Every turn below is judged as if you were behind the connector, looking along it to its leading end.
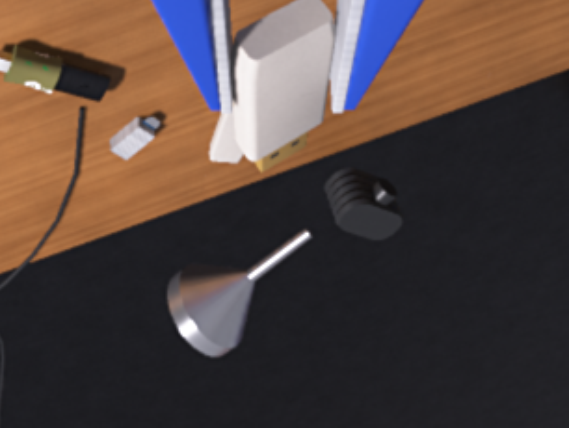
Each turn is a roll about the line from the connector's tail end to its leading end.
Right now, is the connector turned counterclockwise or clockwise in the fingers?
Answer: counterclockwise

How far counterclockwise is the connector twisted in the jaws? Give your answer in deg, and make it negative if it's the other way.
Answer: +32
